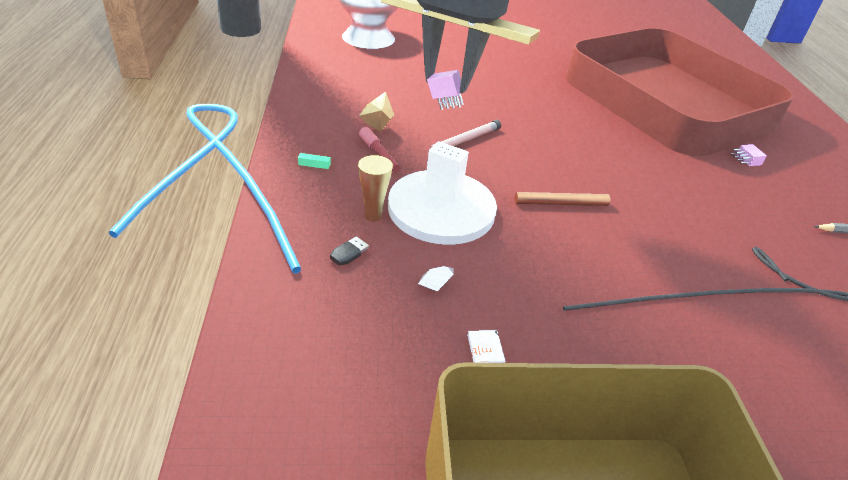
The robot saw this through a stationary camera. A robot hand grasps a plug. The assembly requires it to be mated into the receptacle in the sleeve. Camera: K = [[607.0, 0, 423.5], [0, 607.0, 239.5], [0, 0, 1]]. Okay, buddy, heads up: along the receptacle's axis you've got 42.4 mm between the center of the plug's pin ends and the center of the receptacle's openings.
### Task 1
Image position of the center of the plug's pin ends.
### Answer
(451, 106)

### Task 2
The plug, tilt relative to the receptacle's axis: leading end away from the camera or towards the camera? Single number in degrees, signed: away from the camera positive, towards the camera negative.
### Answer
-8.5

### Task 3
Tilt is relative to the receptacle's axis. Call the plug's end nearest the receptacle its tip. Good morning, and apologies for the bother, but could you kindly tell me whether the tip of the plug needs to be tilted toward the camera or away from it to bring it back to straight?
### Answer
Away

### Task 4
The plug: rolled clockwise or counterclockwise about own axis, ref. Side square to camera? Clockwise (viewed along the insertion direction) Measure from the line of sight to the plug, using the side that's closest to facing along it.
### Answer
Clockwise

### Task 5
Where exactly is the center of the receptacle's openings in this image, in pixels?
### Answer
(448, 151)

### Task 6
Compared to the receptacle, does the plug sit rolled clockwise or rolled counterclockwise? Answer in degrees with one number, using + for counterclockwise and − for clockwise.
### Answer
0.0

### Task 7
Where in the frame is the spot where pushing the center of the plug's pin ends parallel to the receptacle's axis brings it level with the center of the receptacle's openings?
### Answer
(445, 154)

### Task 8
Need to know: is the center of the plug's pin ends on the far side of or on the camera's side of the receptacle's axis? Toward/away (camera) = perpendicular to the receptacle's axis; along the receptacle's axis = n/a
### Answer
Camera's side

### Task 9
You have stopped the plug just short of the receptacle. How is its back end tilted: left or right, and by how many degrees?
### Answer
Left, 22.8°

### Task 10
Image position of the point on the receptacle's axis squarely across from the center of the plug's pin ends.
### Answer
(455, 103)

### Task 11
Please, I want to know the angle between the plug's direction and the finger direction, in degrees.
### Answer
25.8

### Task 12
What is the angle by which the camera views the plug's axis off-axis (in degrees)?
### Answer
72.2

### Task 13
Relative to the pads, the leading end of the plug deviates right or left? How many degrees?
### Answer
24.7° right

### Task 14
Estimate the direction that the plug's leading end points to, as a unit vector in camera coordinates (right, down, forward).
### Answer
[0.29, 0.83, 0.48]

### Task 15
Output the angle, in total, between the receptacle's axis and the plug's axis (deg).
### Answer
24.3
